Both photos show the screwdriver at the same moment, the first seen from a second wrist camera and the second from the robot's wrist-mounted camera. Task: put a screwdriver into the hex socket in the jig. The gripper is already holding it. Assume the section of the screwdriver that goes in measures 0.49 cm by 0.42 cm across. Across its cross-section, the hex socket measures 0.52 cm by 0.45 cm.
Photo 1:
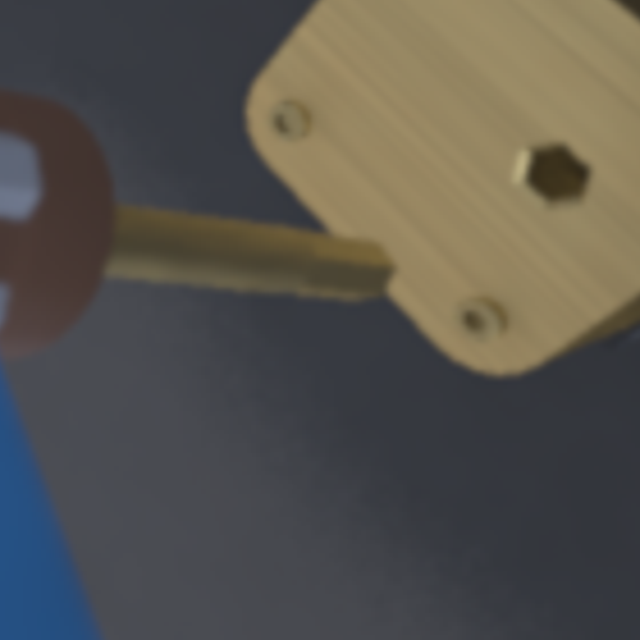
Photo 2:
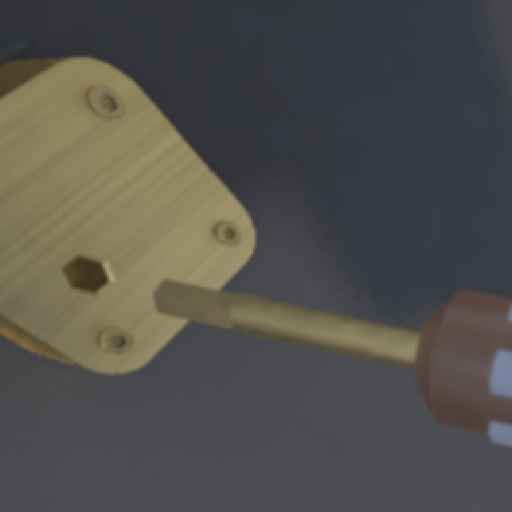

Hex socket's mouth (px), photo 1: (551, 176)
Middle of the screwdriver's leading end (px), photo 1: (367, 271)
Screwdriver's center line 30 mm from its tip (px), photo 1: (88, 236)
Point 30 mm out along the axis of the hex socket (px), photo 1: (282, 273)
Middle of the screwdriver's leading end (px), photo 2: (166, 297)
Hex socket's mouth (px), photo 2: (90, 275)
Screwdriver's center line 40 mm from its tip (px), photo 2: (476, 363)
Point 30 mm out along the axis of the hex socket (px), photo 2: (224, 302)
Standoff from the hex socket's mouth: 22 mm
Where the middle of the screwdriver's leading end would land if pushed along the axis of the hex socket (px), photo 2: (72, 277)
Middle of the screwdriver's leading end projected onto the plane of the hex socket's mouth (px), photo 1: (557, 200)

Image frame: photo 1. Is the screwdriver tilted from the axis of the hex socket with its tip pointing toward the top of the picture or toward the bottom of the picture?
Down

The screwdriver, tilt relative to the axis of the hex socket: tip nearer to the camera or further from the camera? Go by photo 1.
Further

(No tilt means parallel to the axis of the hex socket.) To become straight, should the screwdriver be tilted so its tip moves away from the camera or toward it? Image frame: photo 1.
It should be tilted so its tip moves toward the camera.

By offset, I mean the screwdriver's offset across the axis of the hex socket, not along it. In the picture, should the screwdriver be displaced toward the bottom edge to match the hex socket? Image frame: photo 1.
No
